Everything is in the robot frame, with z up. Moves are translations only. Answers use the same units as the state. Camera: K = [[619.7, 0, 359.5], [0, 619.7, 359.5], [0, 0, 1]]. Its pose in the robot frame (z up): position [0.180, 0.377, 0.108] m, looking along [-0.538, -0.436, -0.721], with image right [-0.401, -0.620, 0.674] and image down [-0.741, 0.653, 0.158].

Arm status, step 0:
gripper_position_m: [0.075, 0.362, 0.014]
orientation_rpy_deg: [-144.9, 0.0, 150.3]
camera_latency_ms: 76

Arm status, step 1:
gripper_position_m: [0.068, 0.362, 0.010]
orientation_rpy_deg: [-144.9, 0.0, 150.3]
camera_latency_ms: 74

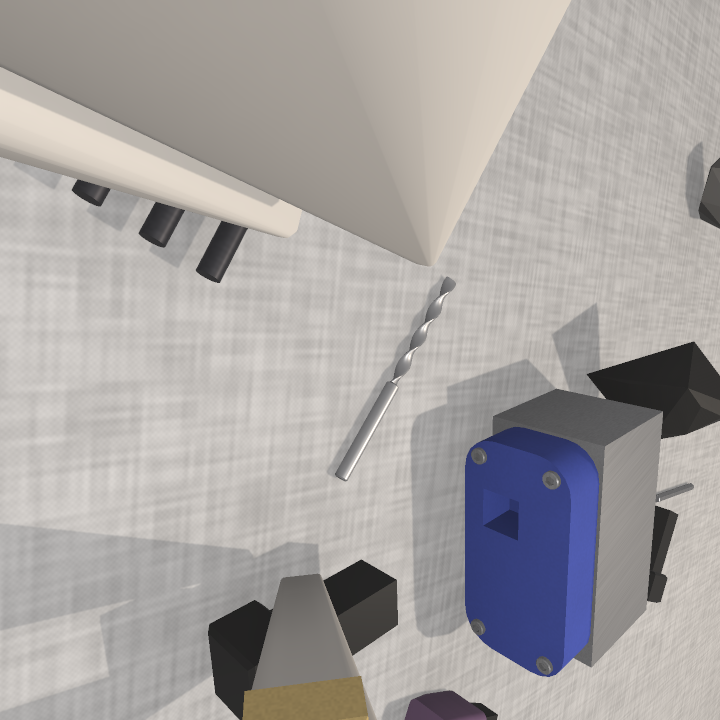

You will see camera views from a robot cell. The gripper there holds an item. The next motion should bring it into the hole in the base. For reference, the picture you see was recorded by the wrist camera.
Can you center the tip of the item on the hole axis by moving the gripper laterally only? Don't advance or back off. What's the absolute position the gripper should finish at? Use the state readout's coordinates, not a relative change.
[0.068, 0.362, 0.009]
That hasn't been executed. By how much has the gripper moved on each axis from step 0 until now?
[-0.007, 0.000, -0.004]
